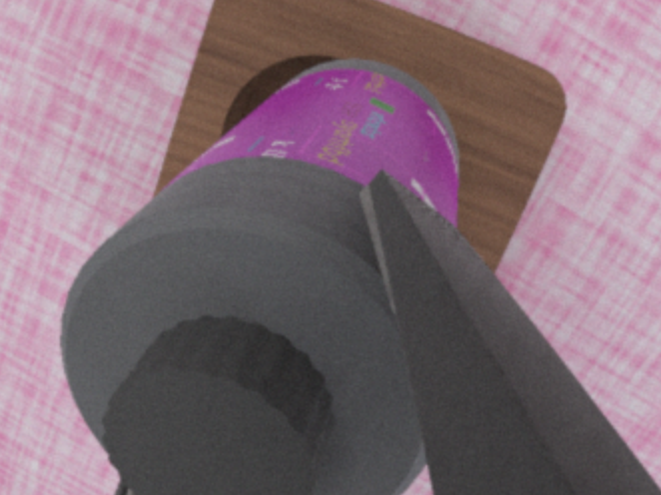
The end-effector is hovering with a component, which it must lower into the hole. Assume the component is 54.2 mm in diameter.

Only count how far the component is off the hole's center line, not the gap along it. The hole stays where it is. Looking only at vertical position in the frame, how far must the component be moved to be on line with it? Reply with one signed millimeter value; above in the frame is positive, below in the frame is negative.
-1 mm

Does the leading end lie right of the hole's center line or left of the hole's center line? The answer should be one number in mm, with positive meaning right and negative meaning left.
13

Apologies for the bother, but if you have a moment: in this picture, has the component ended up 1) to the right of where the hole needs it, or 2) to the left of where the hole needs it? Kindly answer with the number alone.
1

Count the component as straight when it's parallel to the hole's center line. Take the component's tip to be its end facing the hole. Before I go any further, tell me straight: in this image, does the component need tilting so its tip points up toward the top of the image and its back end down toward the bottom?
No

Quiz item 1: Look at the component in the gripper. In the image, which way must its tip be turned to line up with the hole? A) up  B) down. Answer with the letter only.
B

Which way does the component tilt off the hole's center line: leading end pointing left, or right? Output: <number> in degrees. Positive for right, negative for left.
4

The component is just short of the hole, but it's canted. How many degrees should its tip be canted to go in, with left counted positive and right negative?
+4°

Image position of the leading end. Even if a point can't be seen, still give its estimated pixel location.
(357, 157)

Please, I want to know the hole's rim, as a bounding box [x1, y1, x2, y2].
[220, 55, 411, 243]

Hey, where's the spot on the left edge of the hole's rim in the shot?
(220, 148)

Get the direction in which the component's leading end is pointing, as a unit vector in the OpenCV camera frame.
[0.25, -0.43, 0.87]

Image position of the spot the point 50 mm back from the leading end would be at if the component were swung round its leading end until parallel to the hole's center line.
(341, 204)

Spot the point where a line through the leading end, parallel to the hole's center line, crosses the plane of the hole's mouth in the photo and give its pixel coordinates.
(360, 149)
